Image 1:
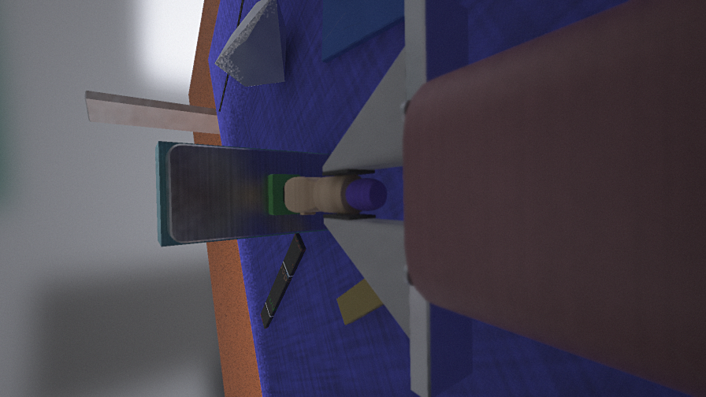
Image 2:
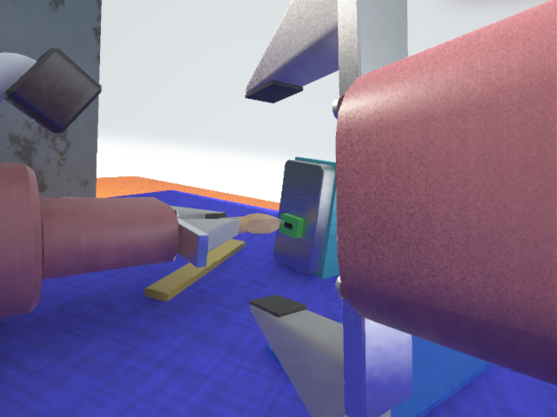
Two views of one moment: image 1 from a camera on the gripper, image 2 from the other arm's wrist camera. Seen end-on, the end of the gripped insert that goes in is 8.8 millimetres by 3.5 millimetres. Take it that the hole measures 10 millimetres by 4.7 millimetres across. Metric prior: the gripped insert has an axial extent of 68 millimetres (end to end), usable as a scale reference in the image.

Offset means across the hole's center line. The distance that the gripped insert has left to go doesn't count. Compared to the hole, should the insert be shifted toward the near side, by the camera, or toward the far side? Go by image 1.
Toward the far side, 3.8 mm.
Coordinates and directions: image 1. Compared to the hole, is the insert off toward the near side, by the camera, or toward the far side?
Toward the near side, 3.8 mm.
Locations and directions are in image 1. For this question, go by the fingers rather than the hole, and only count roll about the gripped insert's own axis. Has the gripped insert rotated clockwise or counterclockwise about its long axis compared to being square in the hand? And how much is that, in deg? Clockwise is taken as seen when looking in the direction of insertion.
0 degrees
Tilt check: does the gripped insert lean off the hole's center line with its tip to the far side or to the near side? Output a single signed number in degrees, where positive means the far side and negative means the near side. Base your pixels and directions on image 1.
0
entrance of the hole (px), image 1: (287, 194)
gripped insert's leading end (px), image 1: (287, 194)
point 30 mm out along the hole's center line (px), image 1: (315, 193)
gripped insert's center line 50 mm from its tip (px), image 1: (345, 194)
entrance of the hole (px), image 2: (288, 225)
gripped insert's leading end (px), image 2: (280, 221)
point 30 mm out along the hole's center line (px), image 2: (259, 228)
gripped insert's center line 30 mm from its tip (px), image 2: (250, 224)
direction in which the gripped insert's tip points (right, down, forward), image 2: [0.75, -0.02, 0.66]
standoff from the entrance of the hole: 8.8 mm
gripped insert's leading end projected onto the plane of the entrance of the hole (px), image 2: (288, 221)
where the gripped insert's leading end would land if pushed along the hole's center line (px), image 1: (280, 194)
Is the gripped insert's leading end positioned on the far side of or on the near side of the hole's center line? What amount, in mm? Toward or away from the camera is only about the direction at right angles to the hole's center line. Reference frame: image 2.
near side, 1.0 mm
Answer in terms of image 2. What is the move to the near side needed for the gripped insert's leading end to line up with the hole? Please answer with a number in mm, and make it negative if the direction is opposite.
-1.0
